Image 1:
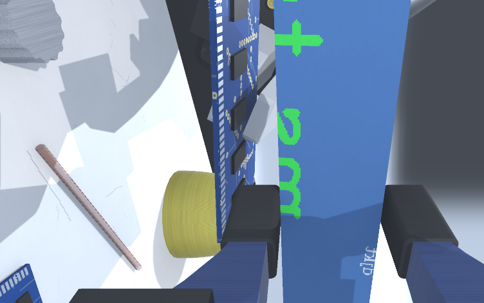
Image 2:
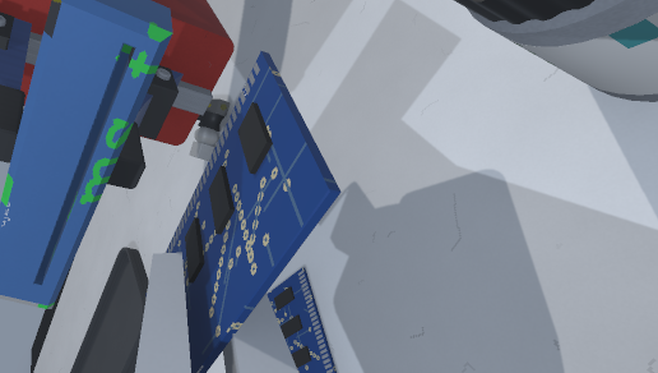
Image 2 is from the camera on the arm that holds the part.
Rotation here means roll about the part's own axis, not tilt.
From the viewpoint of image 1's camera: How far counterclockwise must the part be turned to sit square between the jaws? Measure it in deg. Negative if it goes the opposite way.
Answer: -21
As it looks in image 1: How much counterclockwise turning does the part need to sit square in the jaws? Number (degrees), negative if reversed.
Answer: -21
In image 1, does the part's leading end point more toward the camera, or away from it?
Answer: Toward
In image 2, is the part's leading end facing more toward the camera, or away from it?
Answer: Away
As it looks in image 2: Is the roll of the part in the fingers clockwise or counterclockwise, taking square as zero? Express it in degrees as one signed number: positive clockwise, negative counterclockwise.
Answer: 21
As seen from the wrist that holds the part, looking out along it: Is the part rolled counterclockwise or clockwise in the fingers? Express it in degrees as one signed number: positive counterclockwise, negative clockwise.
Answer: -21
